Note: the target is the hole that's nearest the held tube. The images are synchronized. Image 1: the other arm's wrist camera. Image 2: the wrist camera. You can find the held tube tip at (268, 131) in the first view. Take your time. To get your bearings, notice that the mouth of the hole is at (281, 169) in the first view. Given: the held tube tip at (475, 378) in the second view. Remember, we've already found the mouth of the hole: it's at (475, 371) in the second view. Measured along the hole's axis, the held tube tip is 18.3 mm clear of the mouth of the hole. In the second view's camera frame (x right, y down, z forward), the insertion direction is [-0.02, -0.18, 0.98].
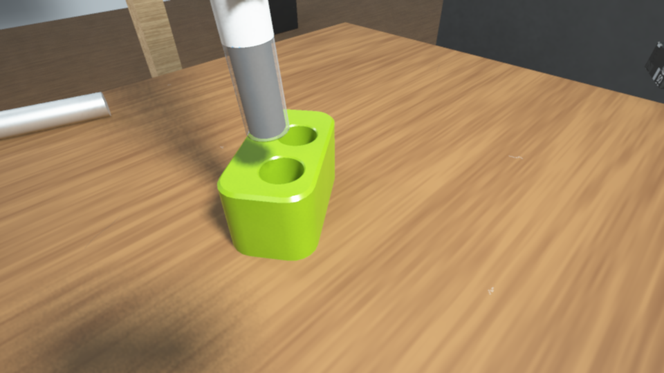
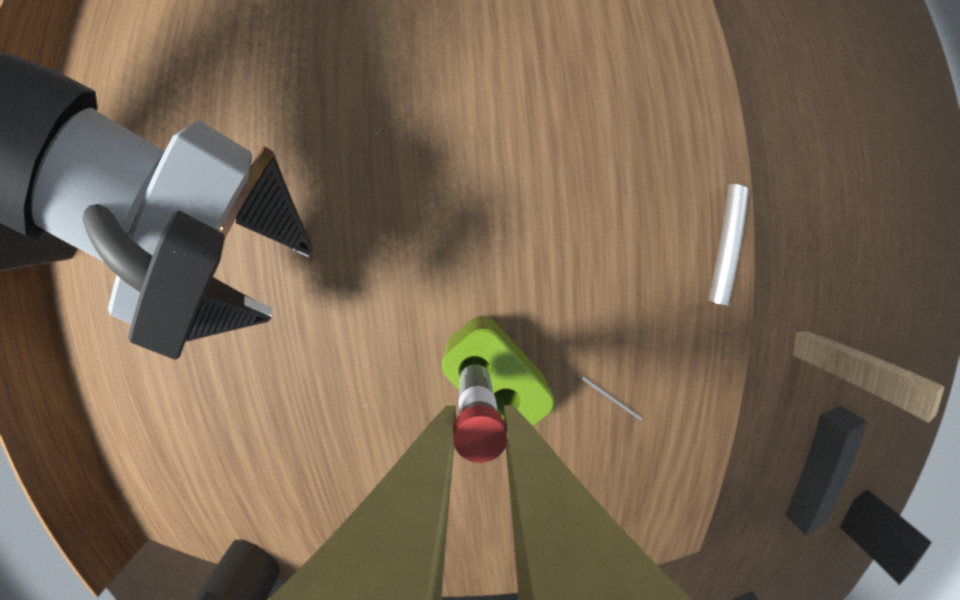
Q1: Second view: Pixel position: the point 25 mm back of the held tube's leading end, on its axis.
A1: (476, 396)
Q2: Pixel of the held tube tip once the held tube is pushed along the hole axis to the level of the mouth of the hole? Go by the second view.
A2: (475, 365)
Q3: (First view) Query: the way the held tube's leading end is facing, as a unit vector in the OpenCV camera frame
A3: [0.07, 0.76, 0.65]
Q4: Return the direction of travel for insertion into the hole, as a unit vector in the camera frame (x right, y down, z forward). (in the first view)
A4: [0.01, 0.78, 0.63]
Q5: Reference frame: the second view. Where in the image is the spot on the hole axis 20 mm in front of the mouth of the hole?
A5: (475, 385)
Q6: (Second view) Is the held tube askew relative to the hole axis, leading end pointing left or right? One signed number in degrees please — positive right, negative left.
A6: -1
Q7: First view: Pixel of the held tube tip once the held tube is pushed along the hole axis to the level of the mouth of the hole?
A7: (274, 172)
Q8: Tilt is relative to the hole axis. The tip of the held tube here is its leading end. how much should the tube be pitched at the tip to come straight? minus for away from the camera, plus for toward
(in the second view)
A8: +3°
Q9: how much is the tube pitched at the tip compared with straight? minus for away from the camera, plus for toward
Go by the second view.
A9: -3°
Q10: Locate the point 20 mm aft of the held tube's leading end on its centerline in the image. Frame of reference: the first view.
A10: (256, 78)
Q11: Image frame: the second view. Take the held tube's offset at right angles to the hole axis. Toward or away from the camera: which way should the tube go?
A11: Away from the camera
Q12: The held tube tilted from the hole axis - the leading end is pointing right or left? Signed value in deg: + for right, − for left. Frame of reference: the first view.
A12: 4
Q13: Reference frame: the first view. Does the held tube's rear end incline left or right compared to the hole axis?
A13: Left
